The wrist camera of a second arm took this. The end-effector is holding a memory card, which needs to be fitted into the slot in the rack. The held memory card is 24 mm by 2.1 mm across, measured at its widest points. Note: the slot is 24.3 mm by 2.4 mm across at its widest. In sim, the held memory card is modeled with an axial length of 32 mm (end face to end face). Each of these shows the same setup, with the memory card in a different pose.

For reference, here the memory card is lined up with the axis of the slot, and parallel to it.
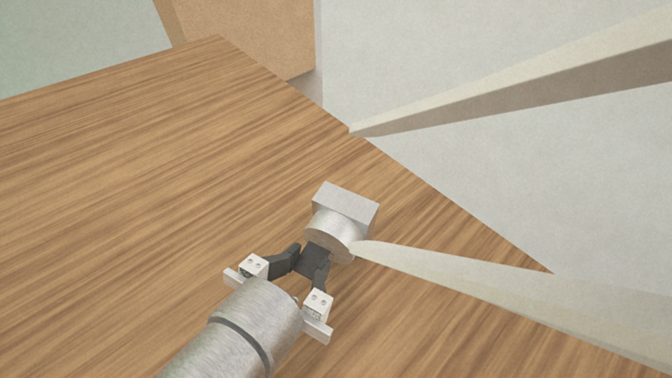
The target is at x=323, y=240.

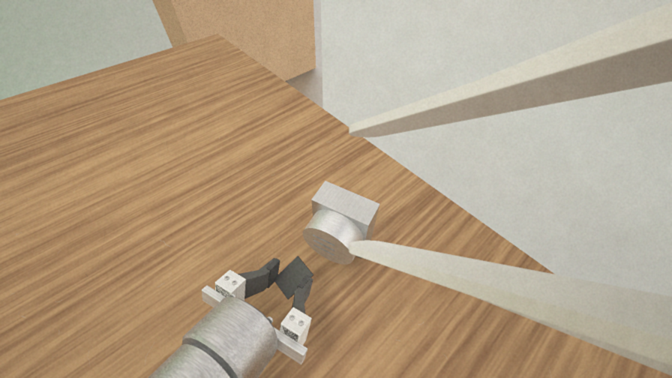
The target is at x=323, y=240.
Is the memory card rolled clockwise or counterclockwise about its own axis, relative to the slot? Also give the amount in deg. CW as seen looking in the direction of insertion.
0 degrees

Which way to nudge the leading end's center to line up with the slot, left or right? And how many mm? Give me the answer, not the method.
2 mm right

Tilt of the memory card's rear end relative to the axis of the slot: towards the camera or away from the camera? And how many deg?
28 degrees away

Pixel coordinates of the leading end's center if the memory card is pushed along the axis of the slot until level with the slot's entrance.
x=320, y=242

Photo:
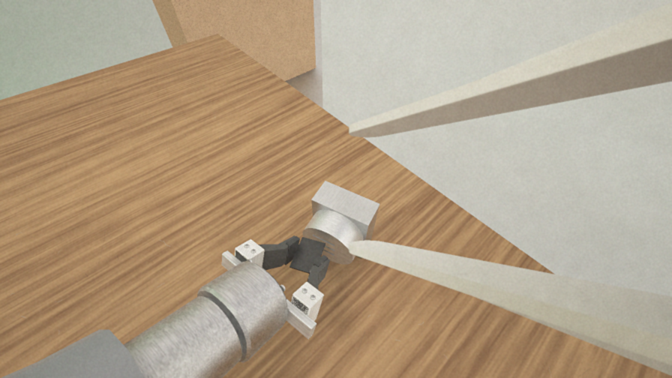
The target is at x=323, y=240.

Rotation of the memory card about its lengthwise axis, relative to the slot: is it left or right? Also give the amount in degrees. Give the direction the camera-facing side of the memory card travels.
2 degrees left

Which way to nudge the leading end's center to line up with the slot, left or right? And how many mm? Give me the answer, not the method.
8 mm right

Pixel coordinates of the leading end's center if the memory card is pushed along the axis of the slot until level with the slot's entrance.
x=316, y=236

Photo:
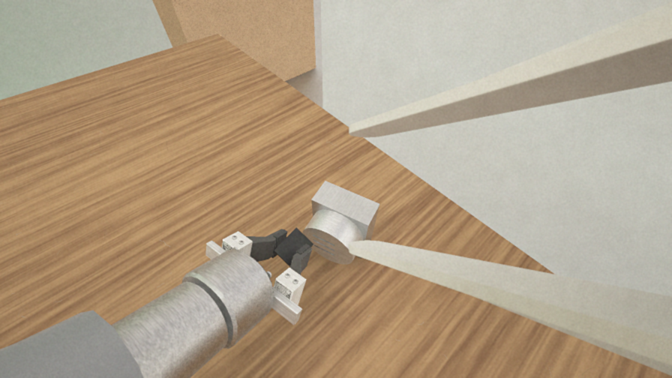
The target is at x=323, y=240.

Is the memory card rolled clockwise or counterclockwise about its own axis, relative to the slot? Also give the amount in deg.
26 degrees clockwise

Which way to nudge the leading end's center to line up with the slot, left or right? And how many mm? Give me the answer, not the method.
18 mm right

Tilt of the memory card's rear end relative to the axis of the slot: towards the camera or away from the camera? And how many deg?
3 degrees towards

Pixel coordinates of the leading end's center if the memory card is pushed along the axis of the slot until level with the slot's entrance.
x=307, y=232

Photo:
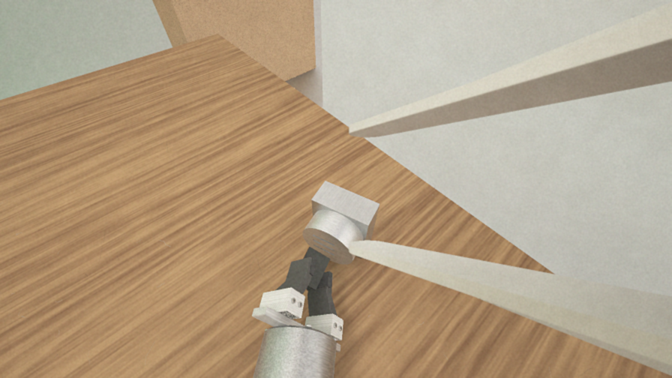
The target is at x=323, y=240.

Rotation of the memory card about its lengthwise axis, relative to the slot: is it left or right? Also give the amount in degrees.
29 degrees right

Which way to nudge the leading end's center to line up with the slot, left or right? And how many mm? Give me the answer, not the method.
3 mm left

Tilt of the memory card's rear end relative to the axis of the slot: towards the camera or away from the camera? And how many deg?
8 degrees away

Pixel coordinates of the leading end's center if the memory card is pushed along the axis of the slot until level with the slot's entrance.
x=325, y=244

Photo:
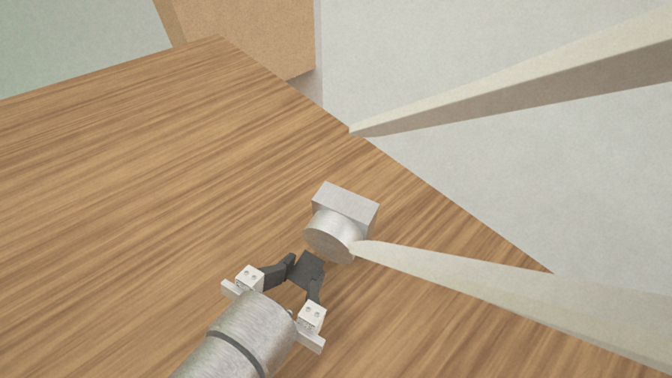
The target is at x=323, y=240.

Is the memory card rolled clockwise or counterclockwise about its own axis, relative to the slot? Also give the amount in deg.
1 degree clockwise

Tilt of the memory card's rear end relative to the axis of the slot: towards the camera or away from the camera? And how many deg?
9 degrees away

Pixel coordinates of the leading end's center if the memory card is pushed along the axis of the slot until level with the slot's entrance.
x=321, y=245

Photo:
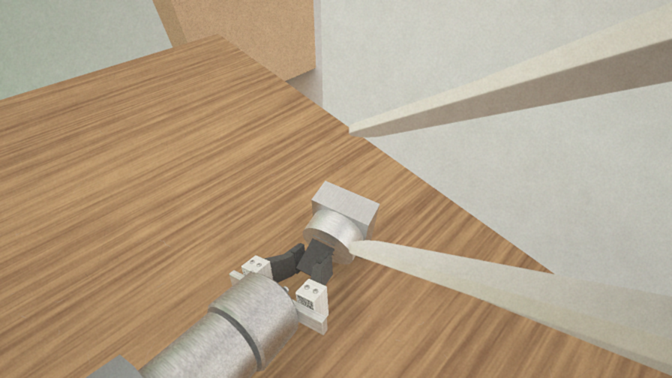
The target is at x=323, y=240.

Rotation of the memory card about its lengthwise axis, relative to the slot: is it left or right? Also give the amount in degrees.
4 degrees right

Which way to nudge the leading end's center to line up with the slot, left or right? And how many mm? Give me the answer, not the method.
2 mm left

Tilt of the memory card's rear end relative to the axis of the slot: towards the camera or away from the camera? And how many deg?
9 degrees away

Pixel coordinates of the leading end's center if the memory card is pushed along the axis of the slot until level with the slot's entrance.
x=325, y=241

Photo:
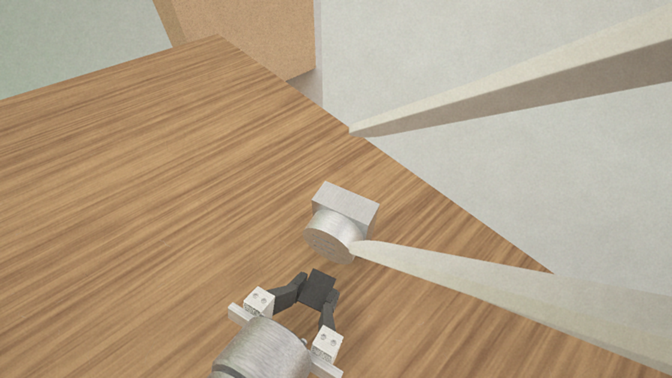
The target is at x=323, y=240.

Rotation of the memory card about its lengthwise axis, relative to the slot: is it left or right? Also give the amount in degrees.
8 degrees right

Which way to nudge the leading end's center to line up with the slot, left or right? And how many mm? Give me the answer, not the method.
17 mm left

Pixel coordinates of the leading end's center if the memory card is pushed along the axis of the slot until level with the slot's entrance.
x=337, y=251
